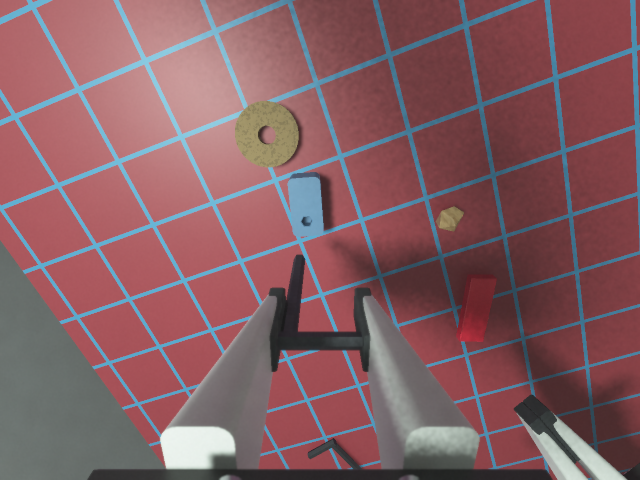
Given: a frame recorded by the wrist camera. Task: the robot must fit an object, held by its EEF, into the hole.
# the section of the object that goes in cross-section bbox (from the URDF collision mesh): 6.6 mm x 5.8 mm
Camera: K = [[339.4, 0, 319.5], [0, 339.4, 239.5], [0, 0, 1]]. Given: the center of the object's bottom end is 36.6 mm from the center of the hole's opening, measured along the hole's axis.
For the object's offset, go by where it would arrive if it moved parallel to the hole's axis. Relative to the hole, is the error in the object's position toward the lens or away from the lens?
Away from the lens

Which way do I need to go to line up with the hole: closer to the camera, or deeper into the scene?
Closer to the camera.

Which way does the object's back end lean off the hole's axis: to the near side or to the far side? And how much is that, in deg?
0 degrees

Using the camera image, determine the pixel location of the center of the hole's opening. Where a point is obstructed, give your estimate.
(306, 221)

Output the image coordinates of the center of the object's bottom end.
(299, 258)

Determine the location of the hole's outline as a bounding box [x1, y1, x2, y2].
[301, 216, 312, 226]

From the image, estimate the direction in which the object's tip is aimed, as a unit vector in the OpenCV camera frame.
[0.00, -0.34, 0.94]

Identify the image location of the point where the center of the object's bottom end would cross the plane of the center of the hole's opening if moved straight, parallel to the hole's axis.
(302, 237)

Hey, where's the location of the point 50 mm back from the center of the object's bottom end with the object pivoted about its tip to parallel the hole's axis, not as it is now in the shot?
(293, 303)

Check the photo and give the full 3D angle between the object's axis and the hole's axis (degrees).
0 degrees
